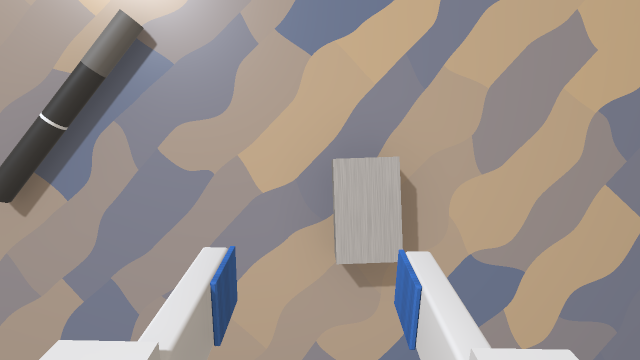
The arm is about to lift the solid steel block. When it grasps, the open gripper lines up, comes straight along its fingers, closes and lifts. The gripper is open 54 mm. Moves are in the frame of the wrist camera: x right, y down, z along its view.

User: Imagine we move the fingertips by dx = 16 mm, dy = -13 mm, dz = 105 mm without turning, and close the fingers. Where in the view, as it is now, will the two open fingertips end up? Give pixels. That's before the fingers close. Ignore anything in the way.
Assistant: (301, 209) and (387, 210)

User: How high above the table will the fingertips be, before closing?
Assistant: 11 mm

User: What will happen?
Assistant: A finger hits the solid steel block on the way in.
